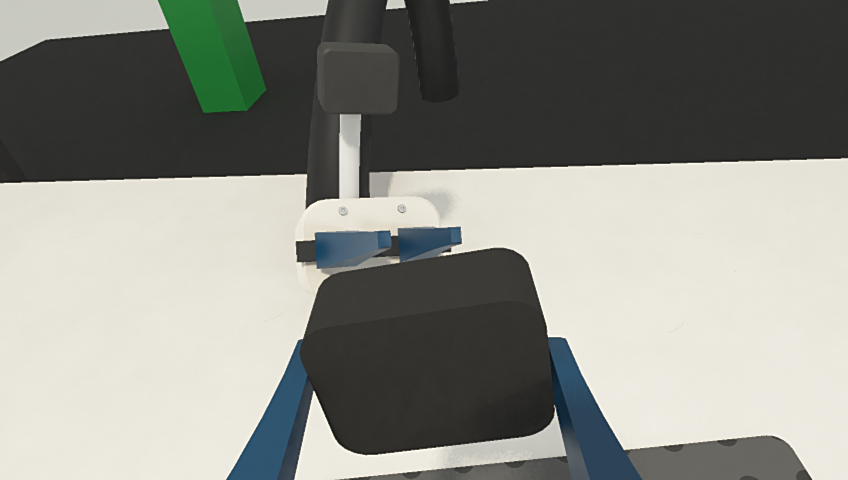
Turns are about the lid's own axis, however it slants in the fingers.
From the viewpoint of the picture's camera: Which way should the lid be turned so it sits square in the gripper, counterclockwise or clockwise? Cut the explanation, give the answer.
clockwise
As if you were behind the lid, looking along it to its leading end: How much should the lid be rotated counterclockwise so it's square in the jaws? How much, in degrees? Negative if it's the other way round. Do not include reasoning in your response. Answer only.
-10.3
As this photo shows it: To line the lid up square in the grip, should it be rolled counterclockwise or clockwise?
clockwise
